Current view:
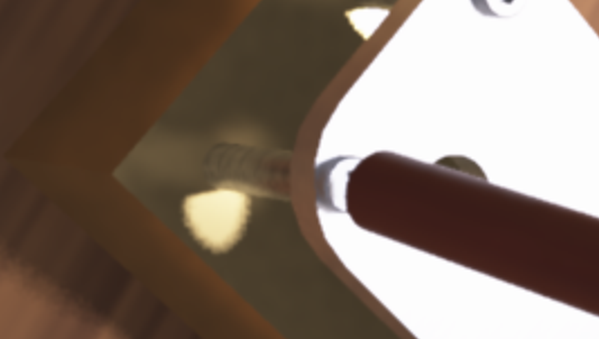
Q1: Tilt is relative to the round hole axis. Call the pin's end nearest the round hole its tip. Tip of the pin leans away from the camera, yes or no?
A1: No
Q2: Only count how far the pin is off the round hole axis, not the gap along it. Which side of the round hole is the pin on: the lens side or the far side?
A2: the lens side
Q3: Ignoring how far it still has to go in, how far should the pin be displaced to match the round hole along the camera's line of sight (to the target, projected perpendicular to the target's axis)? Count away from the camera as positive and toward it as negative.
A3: +14 mm
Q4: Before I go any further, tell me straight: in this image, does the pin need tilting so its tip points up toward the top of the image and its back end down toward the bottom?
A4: No
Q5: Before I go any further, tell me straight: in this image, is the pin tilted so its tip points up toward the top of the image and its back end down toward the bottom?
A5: Yes
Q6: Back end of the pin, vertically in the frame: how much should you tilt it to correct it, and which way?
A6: 6°, up
